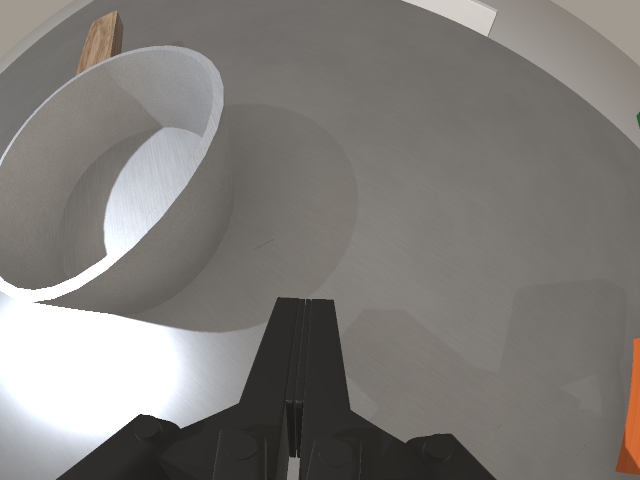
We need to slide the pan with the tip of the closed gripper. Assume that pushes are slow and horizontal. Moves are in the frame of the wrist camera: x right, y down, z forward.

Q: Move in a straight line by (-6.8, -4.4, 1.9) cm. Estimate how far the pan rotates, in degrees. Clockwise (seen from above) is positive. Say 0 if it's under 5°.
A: 0

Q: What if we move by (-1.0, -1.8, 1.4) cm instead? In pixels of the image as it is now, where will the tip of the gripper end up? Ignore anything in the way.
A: (275, 262)

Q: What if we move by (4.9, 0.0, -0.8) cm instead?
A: (478, 329)
